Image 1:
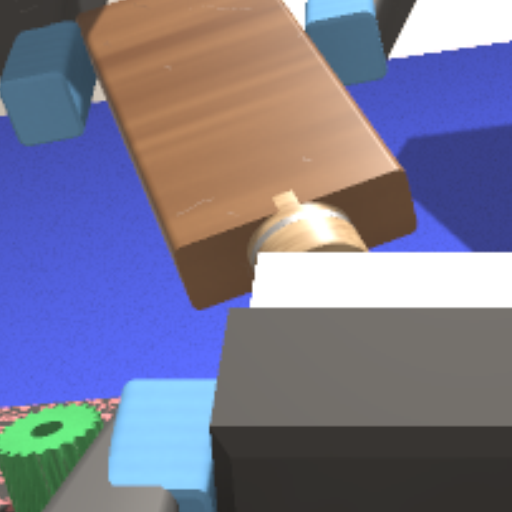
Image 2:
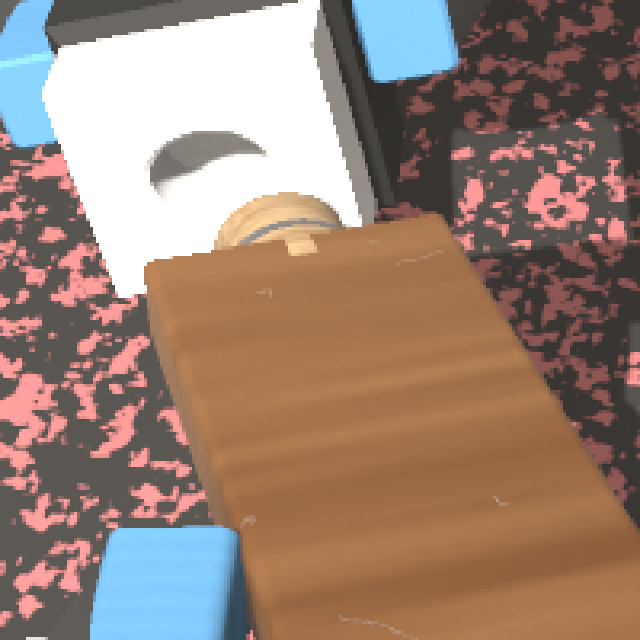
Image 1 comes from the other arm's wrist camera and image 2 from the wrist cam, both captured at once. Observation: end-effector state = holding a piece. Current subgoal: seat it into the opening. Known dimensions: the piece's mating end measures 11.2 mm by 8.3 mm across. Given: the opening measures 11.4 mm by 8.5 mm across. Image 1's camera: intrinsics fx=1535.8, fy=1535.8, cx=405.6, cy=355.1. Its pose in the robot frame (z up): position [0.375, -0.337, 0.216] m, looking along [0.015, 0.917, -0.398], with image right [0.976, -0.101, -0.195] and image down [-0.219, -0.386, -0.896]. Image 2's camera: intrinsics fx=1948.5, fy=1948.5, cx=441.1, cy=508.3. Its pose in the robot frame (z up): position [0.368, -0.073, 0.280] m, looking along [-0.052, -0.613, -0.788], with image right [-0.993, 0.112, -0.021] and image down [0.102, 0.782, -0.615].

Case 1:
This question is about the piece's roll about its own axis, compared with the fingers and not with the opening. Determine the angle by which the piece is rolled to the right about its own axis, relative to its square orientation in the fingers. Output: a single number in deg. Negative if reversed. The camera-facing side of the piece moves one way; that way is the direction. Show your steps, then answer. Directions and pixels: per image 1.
Across its tip, its midline runs from (271, 298) to (370, 262)
Square in the fingers, that would run from (271, 298) to (370, 262)
So it's rolled about 0°
Answer: 0
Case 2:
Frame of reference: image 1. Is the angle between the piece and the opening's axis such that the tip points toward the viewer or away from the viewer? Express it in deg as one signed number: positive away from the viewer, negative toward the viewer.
-2
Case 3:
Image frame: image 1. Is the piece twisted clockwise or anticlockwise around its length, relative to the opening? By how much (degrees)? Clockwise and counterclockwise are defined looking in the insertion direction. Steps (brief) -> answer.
Across its tip, its midline runs from (271, 298) to (370, 262)
Matched to the opening, that would run from (269, 289) to (371, 270)
So it's rolled about 12° clockwise
Answer: 12° clockwise
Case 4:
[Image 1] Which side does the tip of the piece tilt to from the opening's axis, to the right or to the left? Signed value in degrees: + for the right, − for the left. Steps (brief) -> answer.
Tip at (321, 280)
50 mm back along its center line: (207, 74)
If it were straight, that would be at (339, 59)
The difference has a component of 130.3 px to the left
At about 8.06 px/mm, that's 130.3 / 8.06 = 16.2 mm
Its rear end leans asin(16.2 / 50) = 19° that way, so its tip points to the right
Answer: 19
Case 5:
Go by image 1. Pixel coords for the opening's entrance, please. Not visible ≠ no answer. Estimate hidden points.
(398, 352)
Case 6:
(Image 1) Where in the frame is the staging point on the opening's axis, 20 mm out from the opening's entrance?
(398, 238)
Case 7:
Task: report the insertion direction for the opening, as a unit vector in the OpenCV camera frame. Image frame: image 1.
[0.00, 0.59, -0.81]
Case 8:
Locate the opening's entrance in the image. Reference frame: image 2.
(210, 177)
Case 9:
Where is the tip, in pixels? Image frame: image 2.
(277, 234)
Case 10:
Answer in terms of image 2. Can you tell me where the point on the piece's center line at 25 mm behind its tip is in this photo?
(351, 389)
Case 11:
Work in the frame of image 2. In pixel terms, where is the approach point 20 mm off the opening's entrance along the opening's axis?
(179, 301)
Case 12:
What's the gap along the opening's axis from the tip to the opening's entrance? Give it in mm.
12.1 mm
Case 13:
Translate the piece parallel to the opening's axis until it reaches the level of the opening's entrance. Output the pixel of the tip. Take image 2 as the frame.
(291, 162)
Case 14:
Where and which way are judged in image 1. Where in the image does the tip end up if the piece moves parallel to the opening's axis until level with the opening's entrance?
(315, 352)
